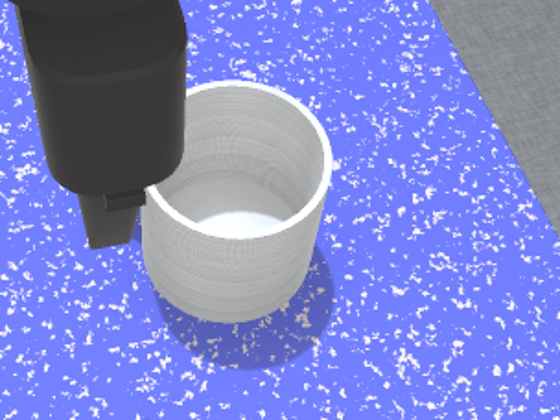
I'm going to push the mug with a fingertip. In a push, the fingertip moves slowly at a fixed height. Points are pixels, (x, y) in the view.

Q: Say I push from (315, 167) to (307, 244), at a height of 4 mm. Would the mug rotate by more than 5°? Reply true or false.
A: true
